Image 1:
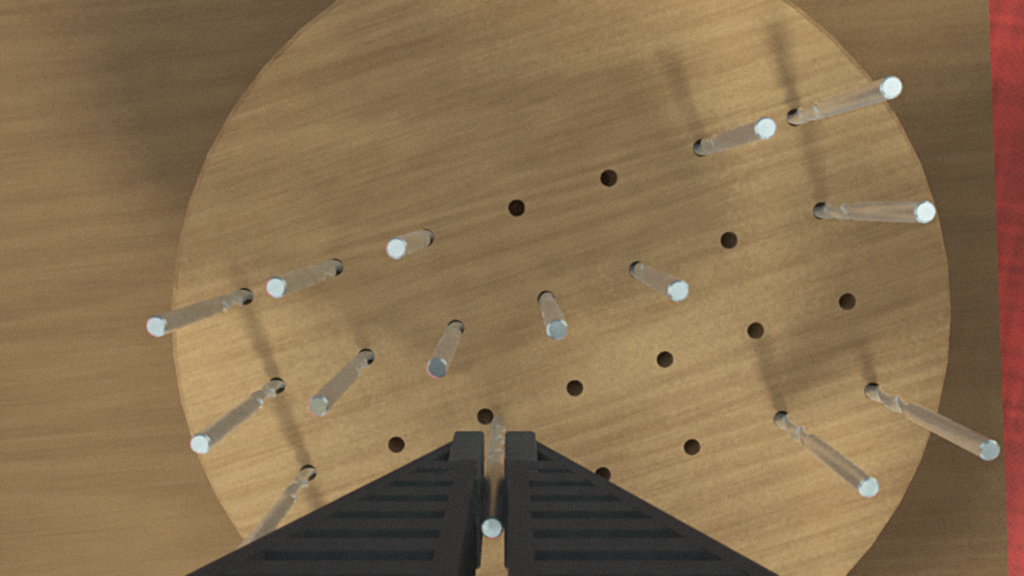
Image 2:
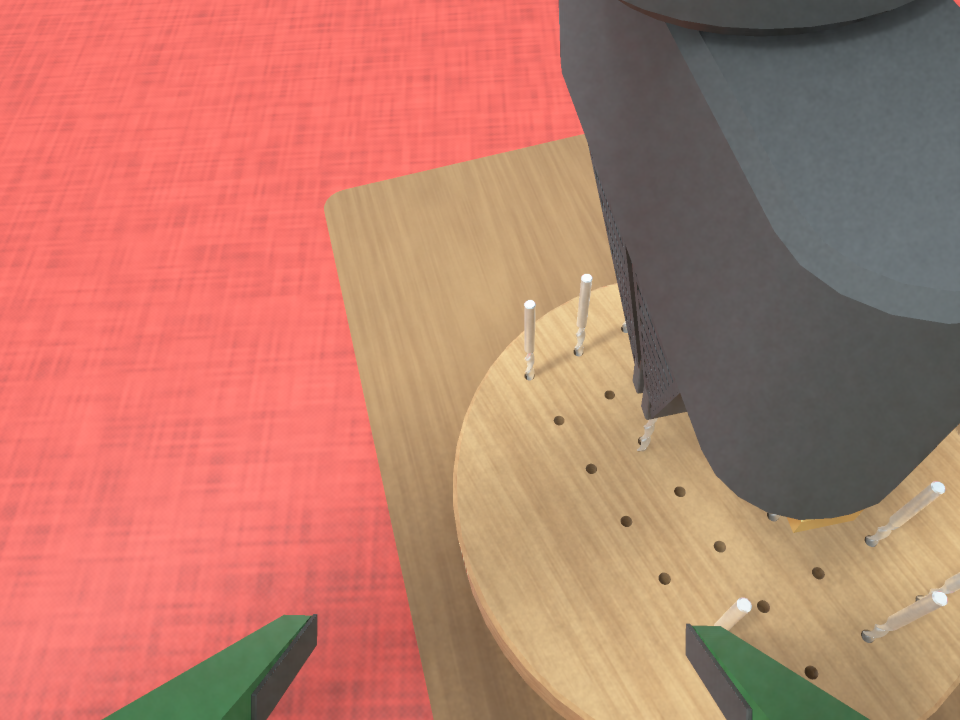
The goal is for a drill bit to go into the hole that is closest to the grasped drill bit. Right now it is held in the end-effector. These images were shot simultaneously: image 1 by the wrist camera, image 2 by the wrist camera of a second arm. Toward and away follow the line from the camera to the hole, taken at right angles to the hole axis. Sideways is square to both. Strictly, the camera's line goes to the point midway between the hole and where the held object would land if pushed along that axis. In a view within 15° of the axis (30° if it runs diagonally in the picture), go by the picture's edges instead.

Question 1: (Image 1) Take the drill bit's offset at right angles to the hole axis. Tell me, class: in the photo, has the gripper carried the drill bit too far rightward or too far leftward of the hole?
It has carried it too far rightward.

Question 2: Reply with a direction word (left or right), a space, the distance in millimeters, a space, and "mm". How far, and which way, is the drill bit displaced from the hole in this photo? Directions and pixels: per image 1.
right 2.8 mm

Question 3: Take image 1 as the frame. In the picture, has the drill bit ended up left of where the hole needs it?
No

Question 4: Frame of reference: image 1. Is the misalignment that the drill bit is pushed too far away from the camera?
Yes

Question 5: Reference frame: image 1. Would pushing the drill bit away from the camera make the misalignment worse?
Yes

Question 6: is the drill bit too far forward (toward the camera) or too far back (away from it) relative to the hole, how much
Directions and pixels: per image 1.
too far back, 1.0 mm
